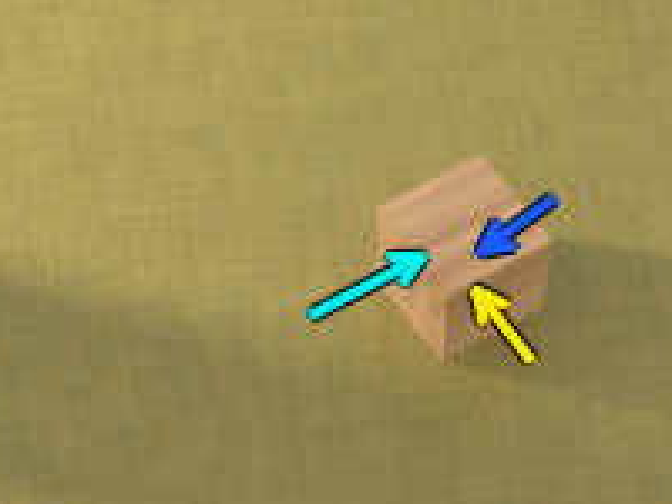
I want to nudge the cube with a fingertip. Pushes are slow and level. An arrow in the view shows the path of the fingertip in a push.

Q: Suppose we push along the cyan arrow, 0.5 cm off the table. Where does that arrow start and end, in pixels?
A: From (314, 313) to (421, 257)

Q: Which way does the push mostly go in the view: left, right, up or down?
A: right

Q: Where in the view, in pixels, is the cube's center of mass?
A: (461, 258)

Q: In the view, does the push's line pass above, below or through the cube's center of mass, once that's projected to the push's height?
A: Above it

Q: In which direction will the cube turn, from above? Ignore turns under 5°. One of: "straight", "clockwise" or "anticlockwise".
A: clockwise
